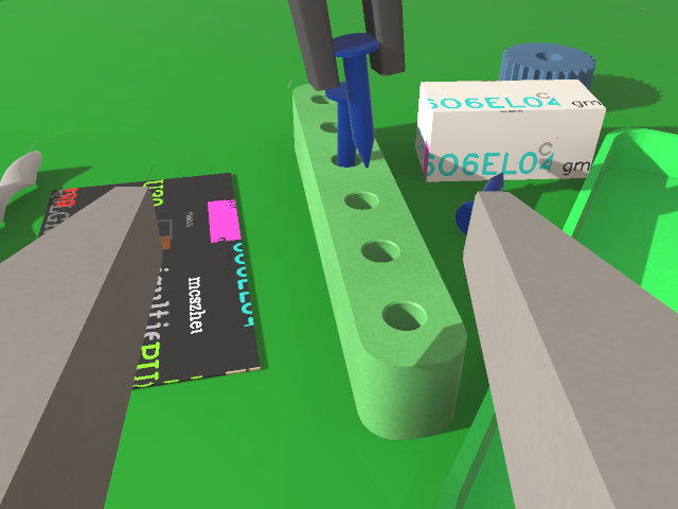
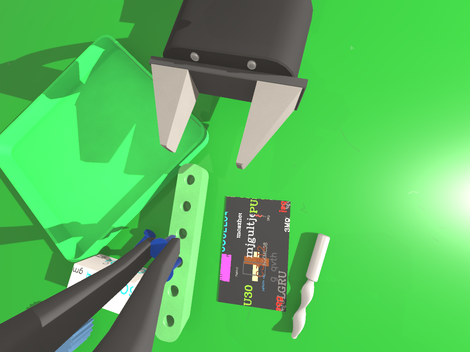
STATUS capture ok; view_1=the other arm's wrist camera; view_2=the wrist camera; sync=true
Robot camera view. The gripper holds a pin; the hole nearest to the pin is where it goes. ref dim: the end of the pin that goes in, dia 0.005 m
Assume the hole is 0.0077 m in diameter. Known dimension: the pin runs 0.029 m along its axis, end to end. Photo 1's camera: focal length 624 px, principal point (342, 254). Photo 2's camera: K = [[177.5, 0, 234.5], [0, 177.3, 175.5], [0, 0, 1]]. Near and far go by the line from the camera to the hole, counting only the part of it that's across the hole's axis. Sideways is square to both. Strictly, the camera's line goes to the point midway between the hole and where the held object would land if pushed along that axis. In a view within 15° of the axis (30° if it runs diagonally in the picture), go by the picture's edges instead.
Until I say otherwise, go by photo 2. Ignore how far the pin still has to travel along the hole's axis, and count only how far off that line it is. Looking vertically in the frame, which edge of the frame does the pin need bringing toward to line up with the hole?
The bottom edge

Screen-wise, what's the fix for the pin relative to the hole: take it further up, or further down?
Take it further down on the screen.

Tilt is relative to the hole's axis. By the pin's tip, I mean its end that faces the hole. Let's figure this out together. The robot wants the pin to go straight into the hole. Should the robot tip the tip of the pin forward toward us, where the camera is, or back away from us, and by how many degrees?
Forward toward us, 6.1 degrees.

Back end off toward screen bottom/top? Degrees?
Toward screen bottom, 4.2°

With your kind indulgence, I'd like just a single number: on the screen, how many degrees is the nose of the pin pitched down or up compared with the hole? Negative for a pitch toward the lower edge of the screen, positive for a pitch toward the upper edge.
+4.2°

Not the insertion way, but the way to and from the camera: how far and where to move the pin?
0.7 mm closer to the camera
